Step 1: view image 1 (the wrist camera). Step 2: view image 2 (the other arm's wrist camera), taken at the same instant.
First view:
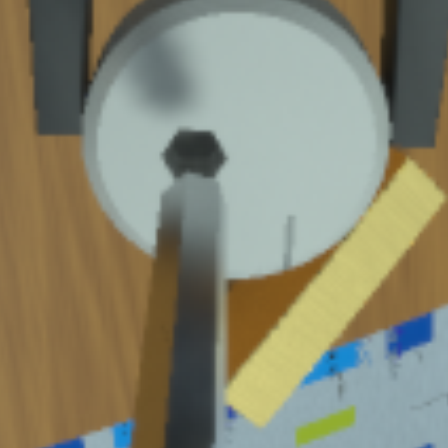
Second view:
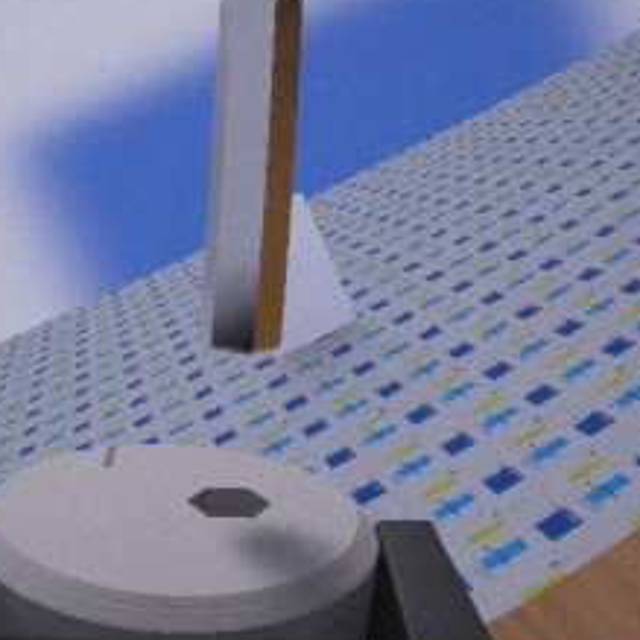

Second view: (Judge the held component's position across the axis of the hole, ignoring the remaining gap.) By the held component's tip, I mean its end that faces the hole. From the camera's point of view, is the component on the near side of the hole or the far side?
The near side.
